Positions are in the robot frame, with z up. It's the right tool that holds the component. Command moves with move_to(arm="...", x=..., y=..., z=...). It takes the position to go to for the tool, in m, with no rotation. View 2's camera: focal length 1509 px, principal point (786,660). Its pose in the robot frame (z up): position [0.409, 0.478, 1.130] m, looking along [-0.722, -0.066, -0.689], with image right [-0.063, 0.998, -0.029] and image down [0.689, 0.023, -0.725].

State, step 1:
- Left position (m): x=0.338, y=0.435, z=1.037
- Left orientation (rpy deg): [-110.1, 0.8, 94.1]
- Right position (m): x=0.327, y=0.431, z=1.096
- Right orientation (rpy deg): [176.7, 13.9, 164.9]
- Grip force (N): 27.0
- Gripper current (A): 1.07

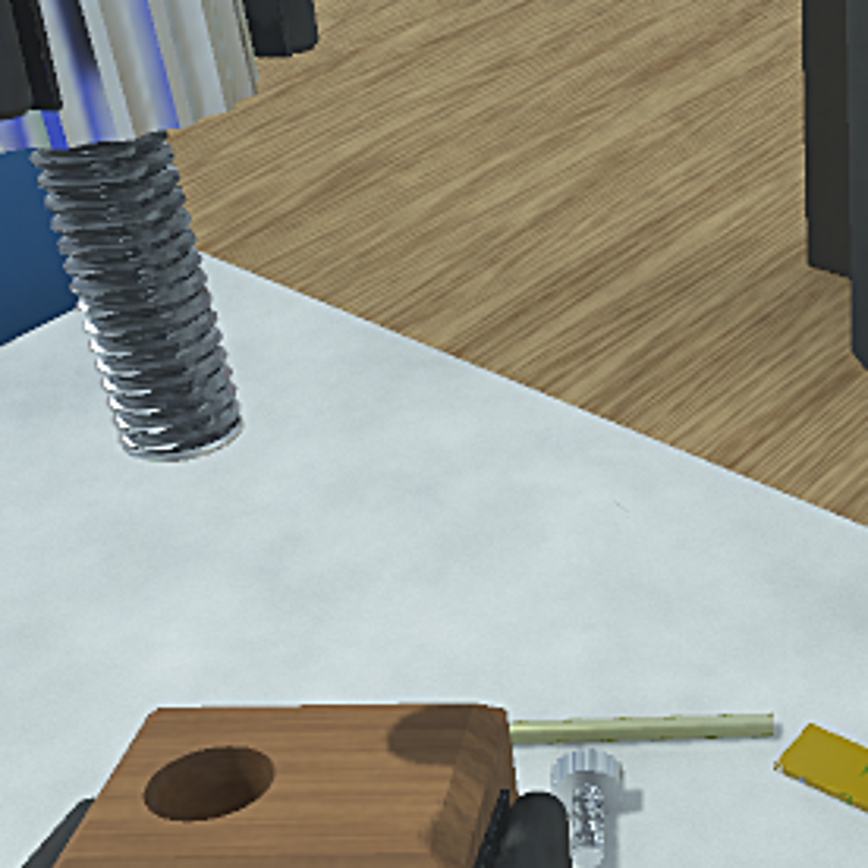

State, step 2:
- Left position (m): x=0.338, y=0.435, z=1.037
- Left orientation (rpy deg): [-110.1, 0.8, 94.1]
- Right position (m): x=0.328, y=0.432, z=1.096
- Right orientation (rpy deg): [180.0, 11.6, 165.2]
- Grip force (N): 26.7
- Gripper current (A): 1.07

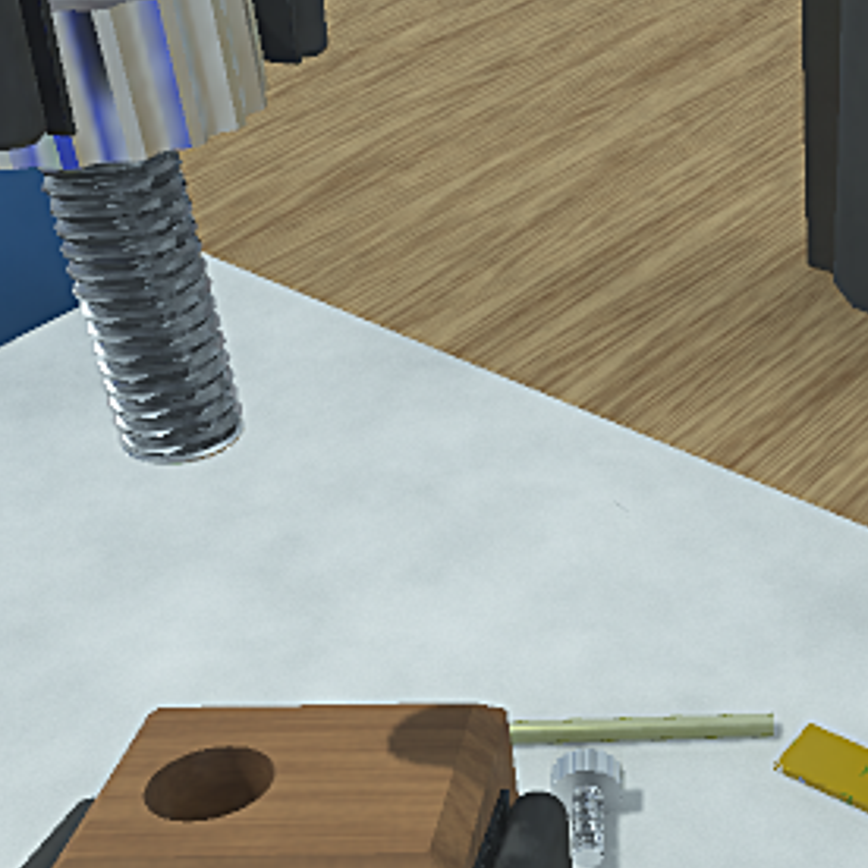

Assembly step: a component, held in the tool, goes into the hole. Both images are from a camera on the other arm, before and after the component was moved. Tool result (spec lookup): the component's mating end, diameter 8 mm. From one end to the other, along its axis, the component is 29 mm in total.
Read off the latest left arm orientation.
[-110.1, 0.8, 94.1]

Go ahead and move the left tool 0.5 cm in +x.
move_to(arm="left", x=0.343, y=0.435, z=1.037)
